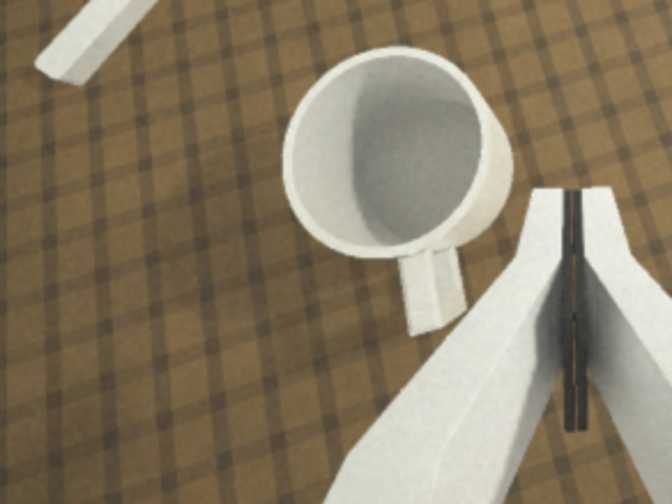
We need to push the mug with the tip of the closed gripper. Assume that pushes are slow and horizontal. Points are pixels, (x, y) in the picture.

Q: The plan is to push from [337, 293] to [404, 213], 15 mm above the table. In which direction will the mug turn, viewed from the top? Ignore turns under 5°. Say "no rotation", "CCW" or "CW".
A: no rotation
